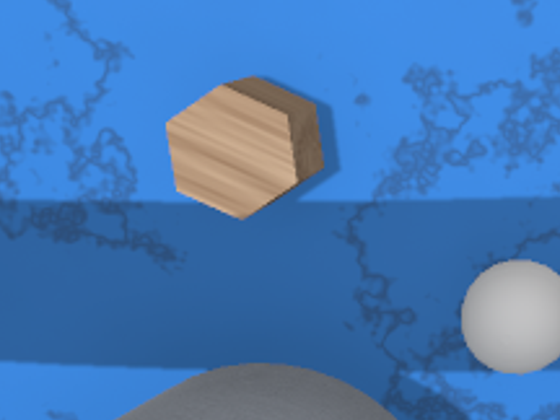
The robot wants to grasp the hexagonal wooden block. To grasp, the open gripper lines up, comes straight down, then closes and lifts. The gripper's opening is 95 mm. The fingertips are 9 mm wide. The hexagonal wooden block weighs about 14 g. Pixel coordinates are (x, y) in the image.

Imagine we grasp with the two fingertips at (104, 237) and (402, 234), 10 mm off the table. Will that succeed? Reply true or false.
false
